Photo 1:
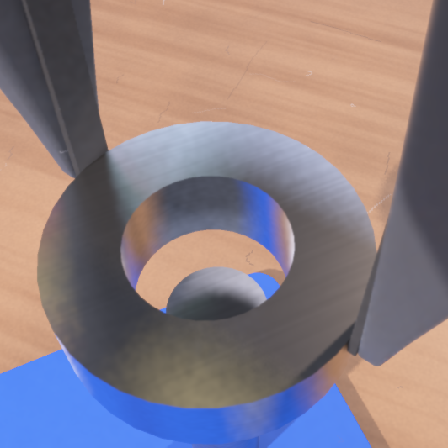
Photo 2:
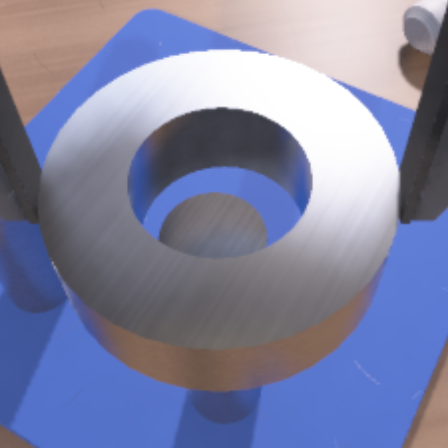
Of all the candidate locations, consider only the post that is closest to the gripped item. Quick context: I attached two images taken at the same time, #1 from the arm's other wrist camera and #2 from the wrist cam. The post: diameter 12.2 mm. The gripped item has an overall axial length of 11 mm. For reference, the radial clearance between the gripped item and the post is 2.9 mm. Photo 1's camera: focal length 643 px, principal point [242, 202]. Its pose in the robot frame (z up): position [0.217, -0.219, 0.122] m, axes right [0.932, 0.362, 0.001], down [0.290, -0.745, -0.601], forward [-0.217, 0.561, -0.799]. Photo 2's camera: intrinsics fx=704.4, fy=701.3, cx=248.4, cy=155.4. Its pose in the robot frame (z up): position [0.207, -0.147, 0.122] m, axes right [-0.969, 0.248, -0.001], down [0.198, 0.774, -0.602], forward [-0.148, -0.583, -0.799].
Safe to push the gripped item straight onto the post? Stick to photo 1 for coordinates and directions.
Yes. It's lined up and straight, so push it straight on.

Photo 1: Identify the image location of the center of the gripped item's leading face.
[211, 292]

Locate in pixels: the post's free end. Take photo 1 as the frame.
[217, 310]

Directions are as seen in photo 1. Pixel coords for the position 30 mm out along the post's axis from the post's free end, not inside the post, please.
[205, 138]

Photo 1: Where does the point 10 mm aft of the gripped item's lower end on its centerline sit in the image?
[208, 245]

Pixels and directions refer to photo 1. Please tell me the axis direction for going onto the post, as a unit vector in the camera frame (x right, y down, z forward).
[0.00, 0.60, 0.80]

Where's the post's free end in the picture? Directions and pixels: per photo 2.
[213, 237]

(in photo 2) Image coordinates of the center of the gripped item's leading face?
[223, 233]

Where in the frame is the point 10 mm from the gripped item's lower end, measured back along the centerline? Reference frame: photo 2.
[220, 180]

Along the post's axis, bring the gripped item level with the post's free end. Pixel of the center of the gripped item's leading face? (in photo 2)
[223, 242]

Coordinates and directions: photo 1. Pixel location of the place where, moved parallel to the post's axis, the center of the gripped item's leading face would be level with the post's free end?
[212, 301]
